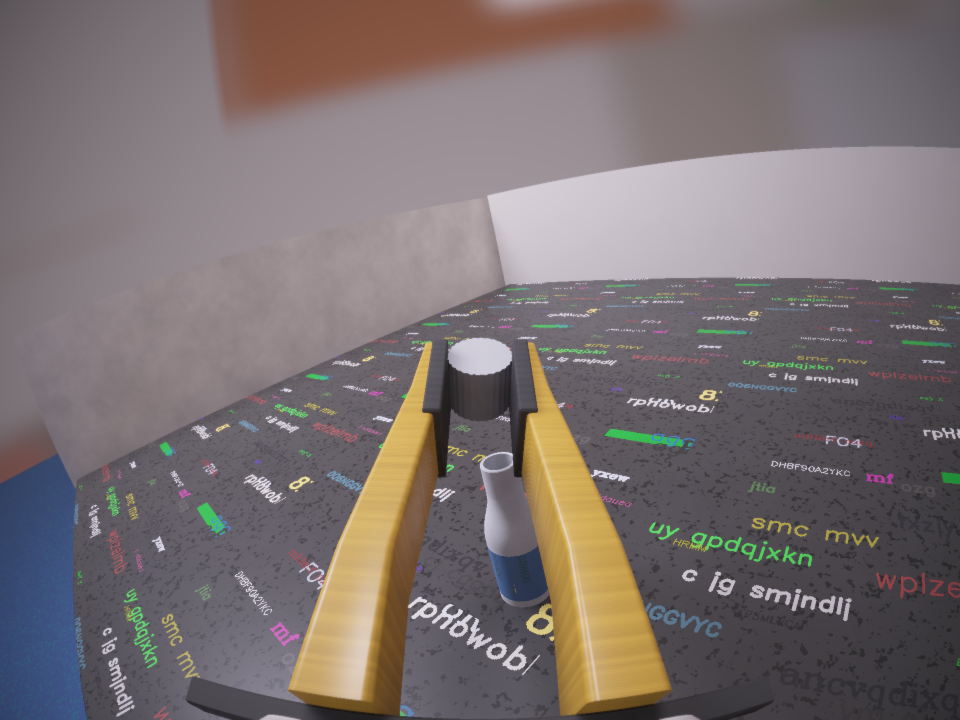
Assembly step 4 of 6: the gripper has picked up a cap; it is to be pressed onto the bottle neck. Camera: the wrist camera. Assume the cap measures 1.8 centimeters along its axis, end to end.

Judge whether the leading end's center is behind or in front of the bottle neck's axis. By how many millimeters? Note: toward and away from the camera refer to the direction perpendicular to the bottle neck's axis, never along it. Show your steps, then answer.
Leading end at (479, 400), bottle neck at (498, 461)
Gap along the axis ≈ 24.7 mm
Pushed straight on, it lands at (494, 464)
Its miss has a component of 1.7 px toward the viewer
Scale that way ≈ 1.45 px/mm
Offset = 1.7 / 1.45 = 1.2 mm
Final answer: 1.2 mm in front

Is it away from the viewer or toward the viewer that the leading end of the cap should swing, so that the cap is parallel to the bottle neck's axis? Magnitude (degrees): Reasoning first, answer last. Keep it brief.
Leading end at (479, 400)
10 mm back along its center line: (479, 376)
If it were straight, that would be at (473, 372)
The difference has a component of 3.3 px toward the viewer
At about 1.05 px/mm, that's 3.3 / 1.05 = 3.1 mm
Its top leans asin(3.1 / 10) = 18° that way, so its leading end points away from the viewer
Final answer: 18 degrees toward

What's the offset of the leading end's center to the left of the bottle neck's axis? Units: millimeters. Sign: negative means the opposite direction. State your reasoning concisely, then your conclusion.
Leading end at (479, 400), bottle neck at (498, 461)
Gap along the axis ≈ 24.7 mm
Pushed straight on, it lands at (494, 464)
Its miss has a component of 4.4 px to the left
Scale that way ≈ 2.85 px/mm
Offset = 4.4 / 2.85 = 1.5 mm
Final answer: +1.5

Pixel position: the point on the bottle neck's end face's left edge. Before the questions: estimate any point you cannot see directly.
(479, 465)

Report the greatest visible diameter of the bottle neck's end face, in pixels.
38

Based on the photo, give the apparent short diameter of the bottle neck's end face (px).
19

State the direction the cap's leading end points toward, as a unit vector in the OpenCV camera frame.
[0.00, 0.82, 0.58]

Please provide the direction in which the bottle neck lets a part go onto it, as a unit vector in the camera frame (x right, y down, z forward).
[0.20, 0.93, 0.30]

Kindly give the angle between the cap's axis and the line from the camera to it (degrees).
50

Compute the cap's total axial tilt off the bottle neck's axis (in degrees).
21
